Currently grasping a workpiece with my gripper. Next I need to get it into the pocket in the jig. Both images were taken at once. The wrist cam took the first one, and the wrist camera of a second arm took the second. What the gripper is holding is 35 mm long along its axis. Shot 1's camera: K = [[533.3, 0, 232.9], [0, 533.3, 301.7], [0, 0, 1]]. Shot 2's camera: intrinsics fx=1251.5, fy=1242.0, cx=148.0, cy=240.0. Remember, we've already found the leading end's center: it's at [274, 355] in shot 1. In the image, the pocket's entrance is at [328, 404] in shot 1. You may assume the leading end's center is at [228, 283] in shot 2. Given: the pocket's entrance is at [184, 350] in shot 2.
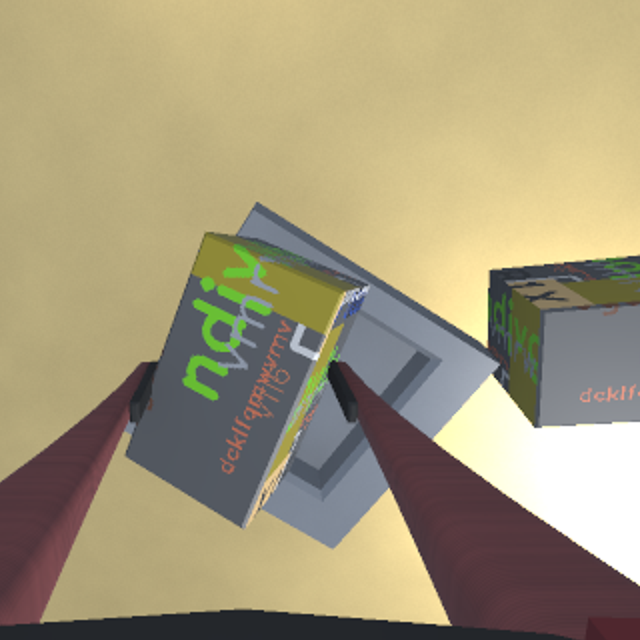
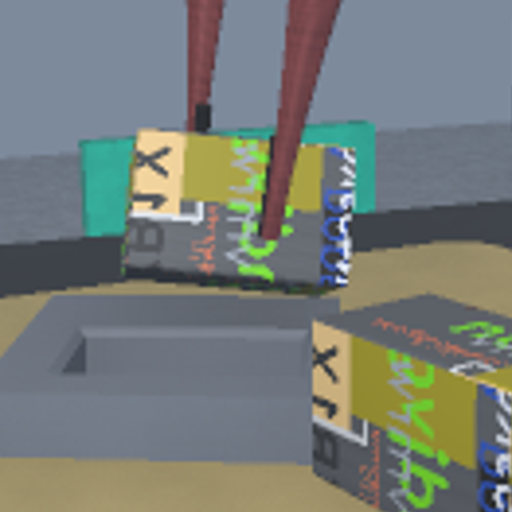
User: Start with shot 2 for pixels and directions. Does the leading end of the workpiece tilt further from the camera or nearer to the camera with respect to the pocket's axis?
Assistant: nearer
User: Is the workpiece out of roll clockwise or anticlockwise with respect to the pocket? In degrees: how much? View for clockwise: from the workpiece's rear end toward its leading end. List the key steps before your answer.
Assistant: Across its leading end, its midline runs from [126, 273] to [330, 292]
Matched to the pocket, that would run from [127, 276] to [333, 289]
So it's rolled about 13° anticlockwise
Answer: anticlockwise, 13 degrees
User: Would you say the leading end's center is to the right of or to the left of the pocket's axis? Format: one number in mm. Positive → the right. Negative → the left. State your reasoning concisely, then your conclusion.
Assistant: Leading end at [228, 283], pocket at [184, 350]
Gap along the axis ≈ 10.3 mm
Pushed straight in, it lands at [229, 321]
Its miss has a component of 46.4 px to the right
Scale that way ≈ 4.07 px/mm
Offset = 46.4 / 4.07 = 11.4 mm
Answer: 11.4
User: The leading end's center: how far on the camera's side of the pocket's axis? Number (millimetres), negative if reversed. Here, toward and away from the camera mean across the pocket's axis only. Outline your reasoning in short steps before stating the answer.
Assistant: Shot 2: leading end at [228, 283], pocket at [184, 350]
Shot 1: leading end at [274, 355], pocket at [328, 404]
Let g be the gap along the axis, d the offset away from shot 2's camera, and s the offset to the right in shot 2
s ≈ 11.4 mm
In shot 2 it looks 16.7 mm out along the axis: 0.95 g + 0.31 d - 0.01 s = 16.7
In shot 1 it looks -12.2 mm across the axis (right is positive): -0.82 d + 0.57 s = -12.2
Solving: g = 10.3 mm, d = 22.8 mm
Answer: -22.8
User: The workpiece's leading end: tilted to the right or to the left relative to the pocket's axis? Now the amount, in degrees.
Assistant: left, 6 degrees
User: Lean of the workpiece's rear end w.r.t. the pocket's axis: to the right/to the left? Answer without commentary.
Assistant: right
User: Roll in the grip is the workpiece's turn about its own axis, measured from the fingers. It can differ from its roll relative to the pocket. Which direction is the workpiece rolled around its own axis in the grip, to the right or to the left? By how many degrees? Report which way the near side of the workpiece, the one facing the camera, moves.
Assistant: left, 22 degrees
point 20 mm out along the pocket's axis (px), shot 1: [333, 444]
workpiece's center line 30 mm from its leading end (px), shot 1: [232, 377]
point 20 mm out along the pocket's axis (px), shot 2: [181, 269]
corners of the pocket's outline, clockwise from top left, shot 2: [84, 329], [302, 331], [297, 374], [56, 370]
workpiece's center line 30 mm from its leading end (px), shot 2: [237, 167]
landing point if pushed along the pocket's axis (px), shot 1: [275, 340]
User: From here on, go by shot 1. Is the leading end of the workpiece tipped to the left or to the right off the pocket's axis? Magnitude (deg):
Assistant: right, 15 degrees
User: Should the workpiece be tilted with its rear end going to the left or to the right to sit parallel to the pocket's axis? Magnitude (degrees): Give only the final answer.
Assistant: right, 15 degrees
